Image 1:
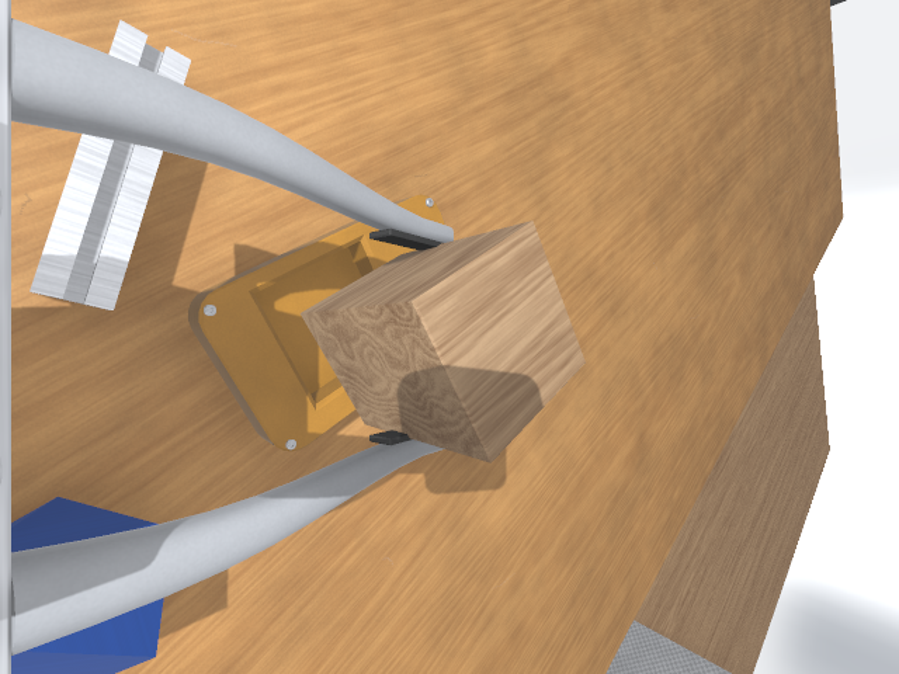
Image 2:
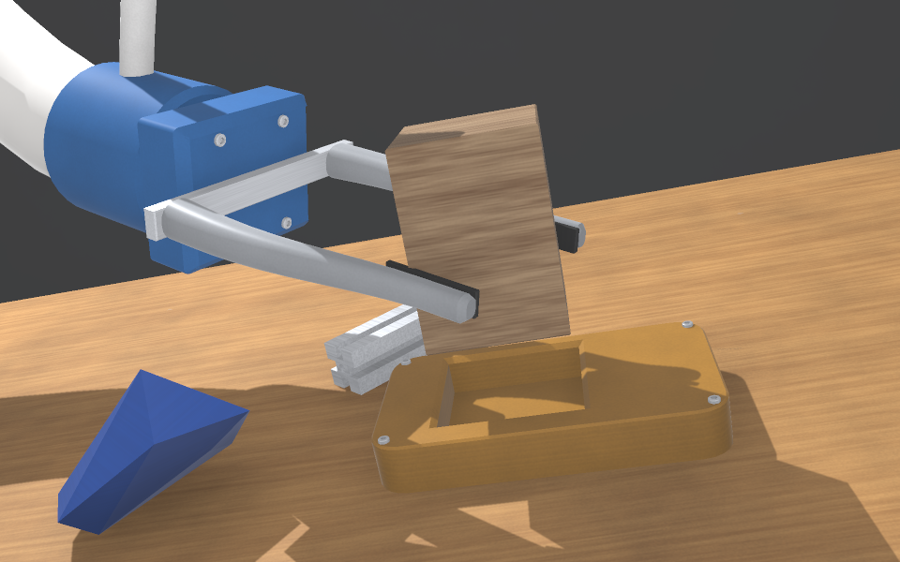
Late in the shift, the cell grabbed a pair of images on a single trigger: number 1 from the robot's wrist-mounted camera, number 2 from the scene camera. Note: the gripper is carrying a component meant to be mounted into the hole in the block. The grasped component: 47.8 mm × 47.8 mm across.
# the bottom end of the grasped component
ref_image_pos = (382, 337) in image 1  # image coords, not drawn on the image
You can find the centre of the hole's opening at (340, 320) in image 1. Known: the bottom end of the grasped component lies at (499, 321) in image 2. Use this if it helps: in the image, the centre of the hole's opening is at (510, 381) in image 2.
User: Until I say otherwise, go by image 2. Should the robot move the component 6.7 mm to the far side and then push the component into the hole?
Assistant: No. Tilt the component's back end 4° to the near side, pivoting on its leading end. Then make that move, and push it straight in.
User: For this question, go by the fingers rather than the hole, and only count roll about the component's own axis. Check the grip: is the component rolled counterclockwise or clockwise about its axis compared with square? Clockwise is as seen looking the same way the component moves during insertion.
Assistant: Counterclockwise
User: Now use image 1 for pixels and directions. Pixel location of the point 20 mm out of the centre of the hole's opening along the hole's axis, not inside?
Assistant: (364, 322)
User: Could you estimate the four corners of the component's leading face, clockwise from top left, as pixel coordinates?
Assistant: (301, 314), (400, 256), (448, 355), (364, 422)
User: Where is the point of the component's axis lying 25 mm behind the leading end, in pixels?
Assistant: (419, 337)
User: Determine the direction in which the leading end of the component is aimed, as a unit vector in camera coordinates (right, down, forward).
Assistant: [-0.62, 0.00, 0.78]
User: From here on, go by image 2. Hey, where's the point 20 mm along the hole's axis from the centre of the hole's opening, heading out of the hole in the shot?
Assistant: (501, 331)
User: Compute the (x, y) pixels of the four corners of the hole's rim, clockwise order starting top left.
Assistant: (447, 359), (578, 342), (584, 406), (435, 424)
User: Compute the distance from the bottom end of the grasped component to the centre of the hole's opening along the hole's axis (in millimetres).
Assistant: 27.0 mm
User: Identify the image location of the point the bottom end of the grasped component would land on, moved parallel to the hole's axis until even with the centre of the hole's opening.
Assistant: (512, 389)
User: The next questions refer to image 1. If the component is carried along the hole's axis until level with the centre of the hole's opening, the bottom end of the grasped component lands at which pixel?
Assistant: (349, 333)
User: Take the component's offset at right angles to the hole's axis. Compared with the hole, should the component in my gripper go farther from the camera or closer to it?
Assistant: It should go closer to the camera.
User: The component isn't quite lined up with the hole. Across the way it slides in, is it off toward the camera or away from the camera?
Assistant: away
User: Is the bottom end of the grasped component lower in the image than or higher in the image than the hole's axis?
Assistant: Lower
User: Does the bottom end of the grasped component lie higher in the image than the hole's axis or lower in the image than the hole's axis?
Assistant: Lower
